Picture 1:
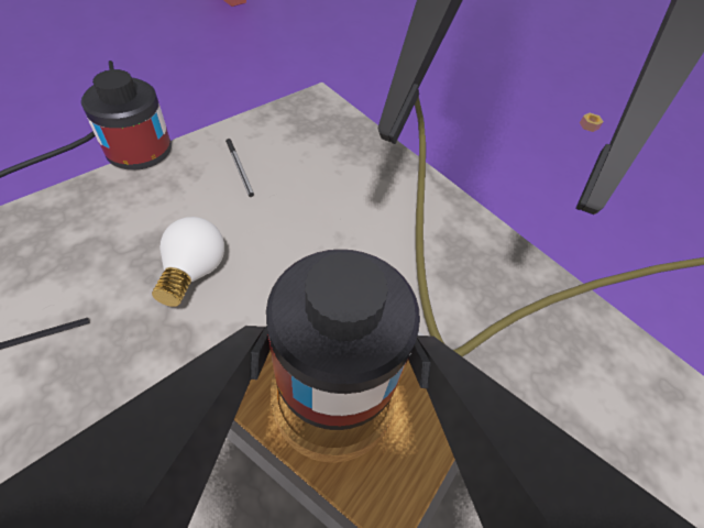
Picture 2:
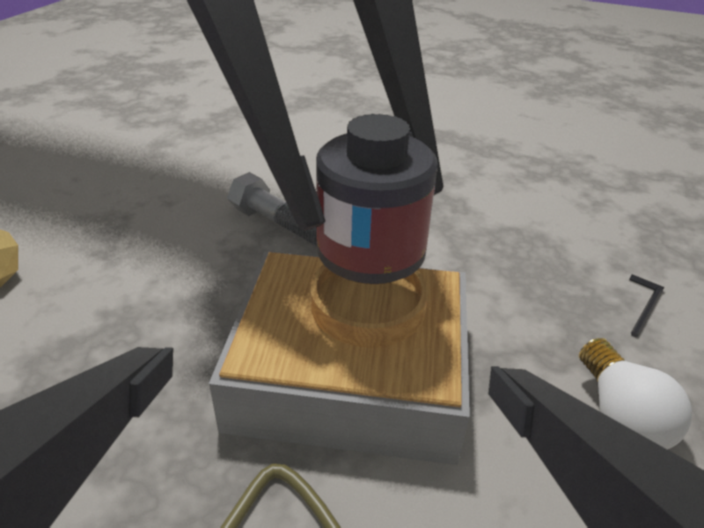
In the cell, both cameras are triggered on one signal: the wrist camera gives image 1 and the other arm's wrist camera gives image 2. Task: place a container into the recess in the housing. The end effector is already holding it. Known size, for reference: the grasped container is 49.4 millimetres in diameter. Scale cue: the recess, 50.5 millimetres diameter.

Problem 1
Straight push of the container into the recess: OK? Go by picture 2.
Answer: Yes. It's lined up and straight, so guide it straight in.
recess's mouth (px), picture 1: [334, 387]
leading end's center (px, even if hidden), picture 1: [336, 369]
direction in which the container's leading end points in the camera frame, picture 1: [-0.08, 0.60, 0.80]
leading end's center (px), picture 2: [371, 252]
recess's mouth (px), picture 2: [369, 286]
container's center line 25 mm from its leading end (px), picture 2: [374, 205]
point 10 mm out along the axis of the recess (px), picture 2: [370, 270]
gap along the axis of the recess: 20.7 mm
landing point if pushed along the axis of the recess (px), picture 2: [369, 286]
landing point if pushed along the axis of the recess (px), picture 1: [334, 388]
